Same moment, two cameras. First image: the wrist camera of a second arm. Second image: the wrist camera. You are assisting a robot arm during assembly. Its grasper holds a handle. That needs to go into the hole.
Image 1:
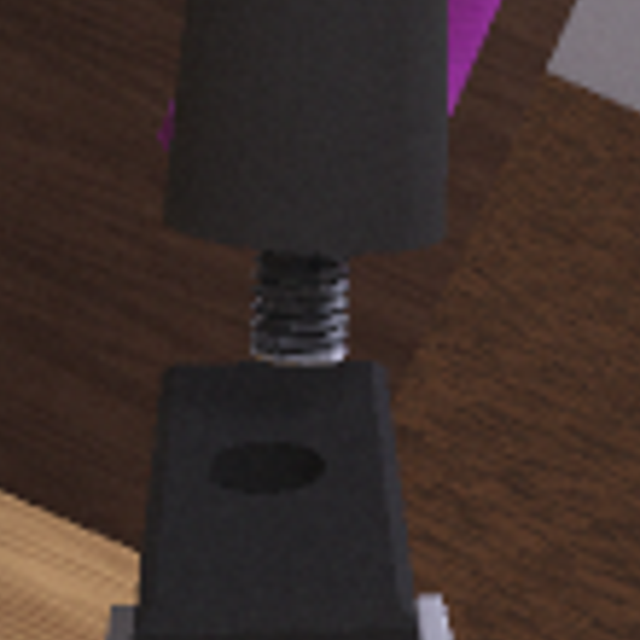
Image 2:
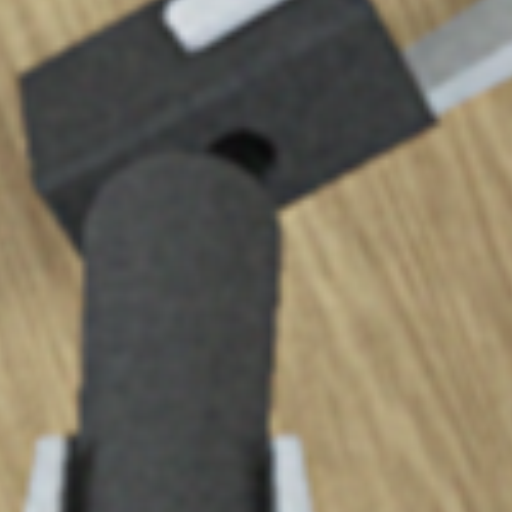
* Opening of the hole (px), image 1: (265, 467)
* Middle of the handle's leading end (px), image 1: (296, 355)
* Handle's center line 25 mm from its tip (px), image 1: (314, 44)
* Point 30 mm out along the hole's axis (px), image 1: (257, 95)
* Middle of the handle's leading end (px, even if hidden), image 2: (186, 200)
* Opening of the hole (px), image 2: (240, 165)
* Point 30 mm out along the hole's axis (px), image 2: (283, 287)
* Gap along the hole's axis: 6.4 mm
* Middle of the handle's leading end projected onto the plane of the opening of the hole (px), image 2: (179, 176)
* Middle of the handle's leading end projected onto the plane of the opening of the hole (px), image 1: (298, 429)

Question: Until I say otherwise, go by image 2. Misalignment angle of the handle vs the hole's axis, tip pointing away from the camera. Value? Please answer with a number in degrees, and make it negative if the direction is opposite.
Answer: +2.4

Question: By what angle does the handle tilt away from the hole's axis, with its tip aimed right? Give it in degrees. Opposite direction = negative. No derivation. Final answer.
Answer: +8.4

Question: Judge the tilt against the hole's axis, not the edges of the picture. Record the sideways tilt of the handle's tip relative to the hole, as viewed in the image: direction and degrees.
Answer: Right, 8.4°

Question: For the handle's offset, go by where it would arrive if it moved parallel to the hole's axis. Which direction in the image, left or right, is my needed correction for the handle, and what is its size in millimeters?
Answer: Right, 7.4 mm

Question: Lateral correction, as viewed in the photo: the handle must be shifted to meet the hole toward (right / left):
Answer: Right

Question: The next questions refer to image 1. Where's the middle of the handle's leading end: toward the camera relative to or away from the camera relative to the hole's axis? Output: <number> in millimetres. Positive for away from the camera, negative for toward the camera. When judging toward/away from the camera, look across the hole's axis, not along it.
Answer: +7.0

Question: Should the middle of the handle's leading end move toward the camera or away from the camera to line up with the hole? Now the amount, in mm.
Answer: Toward, 7.0 mm
